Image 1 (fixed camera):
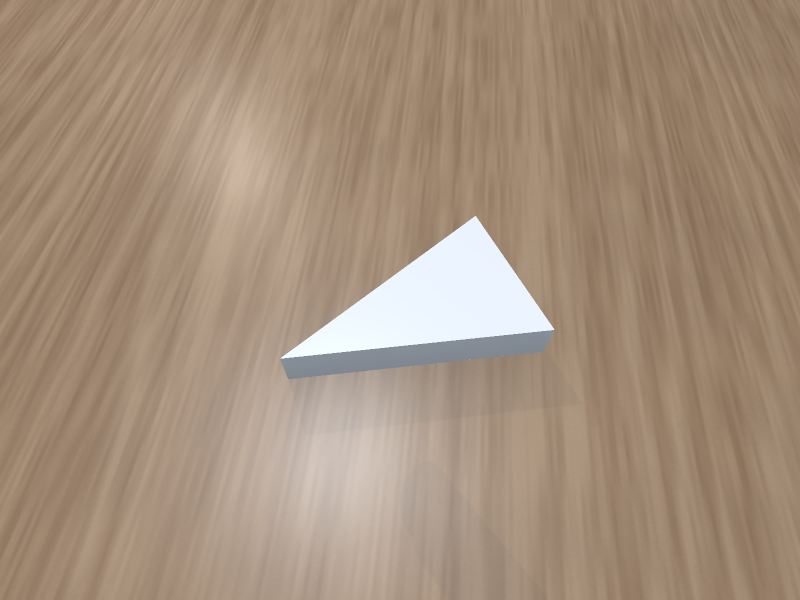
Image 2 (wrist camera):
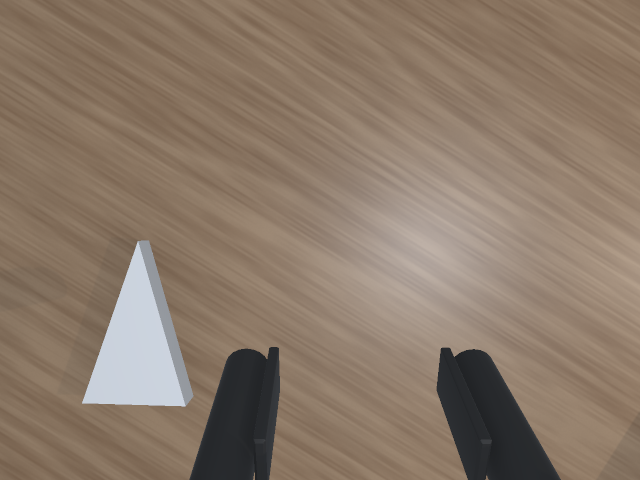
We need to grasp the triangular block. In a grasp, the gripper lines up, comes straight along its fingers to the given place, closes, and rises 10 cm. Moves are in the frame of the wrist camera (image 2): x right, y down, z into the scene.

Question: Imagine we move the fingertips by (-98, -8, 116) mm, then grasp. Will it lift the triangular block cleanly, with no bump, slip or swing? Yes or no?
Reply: Yes
